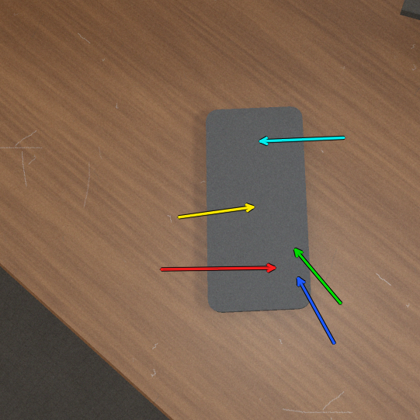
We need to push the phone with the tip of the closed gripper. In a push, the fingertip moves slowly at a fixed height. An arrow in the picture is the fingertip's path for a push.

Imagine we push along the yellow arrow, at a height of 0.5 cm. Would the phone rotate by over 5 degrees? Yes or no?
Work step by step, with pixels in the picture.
The push goes from [179, 217] to [252, 207].
In the picture, it goes mostly right.
The center of mass is at [257, 206].
The push's line passes through the center of mass.
Pushing right, through the center of mass, slides it with almost no turn.
Answer: No
